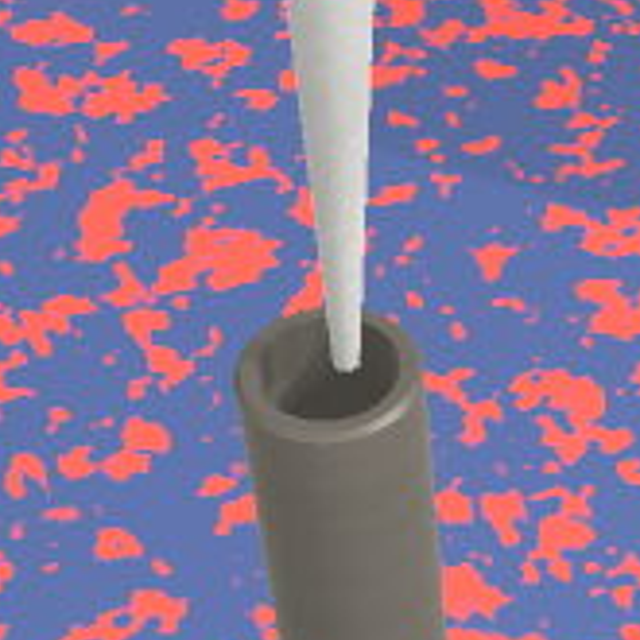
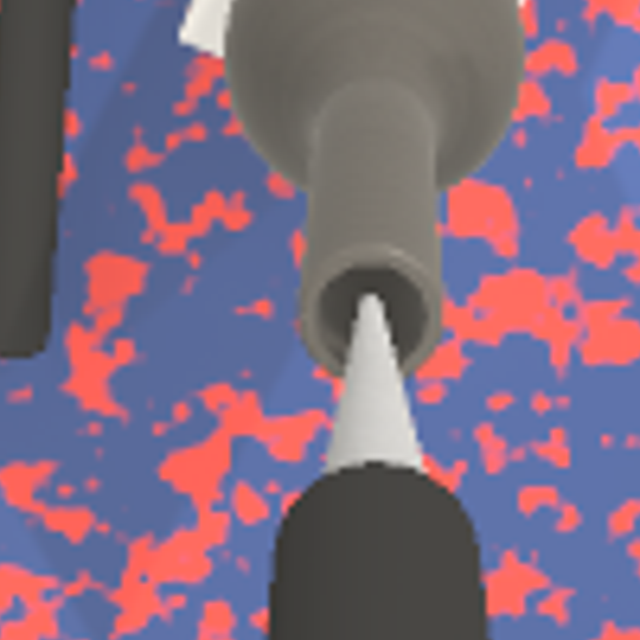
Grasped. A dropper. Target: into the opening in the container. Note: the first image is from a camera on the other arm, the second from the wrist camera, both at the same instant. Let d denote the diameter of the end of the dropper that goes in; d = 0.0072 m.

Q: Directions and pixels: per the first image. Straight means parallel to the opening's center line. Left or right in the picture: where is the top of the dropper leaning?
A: Right
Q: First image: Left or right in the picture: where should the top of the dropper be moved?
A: Left
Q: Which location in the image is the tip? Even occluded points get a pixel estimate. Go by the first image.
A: (346, 361)
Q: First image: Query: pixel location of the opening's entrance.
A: (328, 368)
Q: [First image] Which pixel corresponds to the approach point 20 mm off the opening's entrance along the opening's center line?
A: (291, 80)
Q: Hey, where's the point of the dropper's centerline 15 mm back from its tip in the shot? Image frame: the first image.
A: (336, 152)
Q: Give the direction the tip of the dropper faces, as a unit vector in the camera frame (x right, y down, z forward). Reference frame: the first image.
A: [-0.06, 0.64, 0.77]
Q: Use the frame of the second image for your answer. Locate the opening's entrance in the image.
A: (371, 318)
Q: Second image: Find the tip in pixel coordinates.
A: (370, 305)
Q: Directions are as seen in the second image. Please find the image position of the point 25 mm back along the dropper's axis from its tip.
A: (372, 407)
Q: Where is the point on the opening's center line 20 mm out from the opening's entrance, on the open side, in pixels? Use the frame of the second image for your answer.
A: (369, 414)
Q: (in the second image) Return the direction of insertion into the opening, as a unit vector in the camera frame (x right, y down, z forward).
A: [0.00, -0.22, 0.98]
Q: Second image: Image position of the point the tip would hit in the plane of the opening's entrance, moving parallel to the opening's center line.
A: (370, 304)
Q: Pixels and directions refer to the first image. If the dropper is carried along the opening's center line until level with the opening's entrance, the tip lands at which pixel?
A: (346, 364)
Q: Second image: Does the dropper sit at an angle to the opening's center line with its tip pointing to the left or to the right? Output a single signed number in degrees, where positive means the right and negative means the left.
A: -1
